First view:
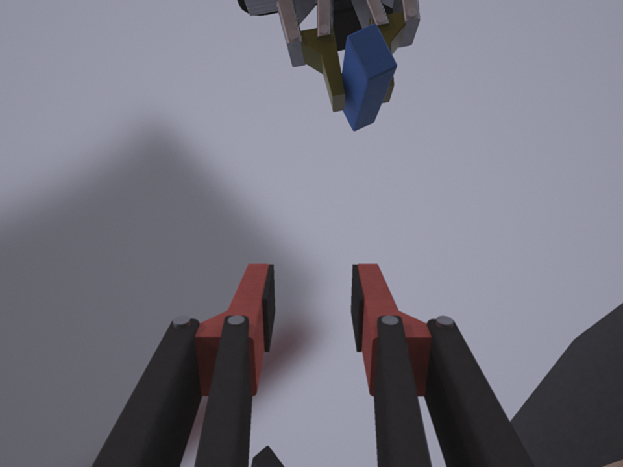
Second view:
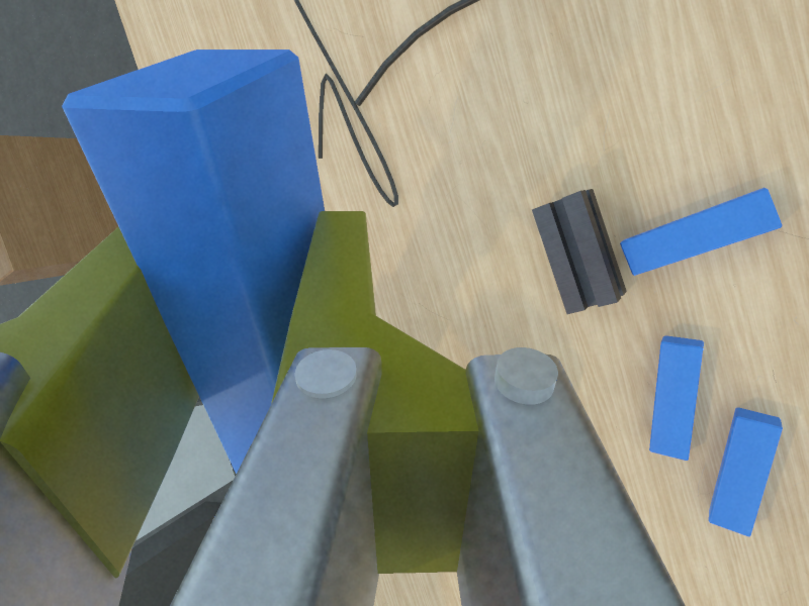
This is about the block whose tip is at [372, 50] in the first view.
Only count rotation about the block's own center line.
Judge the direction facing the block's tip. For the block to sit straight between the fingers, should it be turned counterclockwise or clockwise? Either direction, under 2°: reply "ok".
Clockwise

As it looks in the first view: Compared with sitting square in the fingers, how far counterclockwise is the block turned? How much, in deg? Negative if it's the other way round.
16.3

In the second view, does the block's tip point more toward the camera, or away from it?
Away

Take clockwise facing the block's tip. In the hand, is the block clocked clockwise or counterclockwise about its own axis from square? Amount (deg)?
16.3° counterclockwise
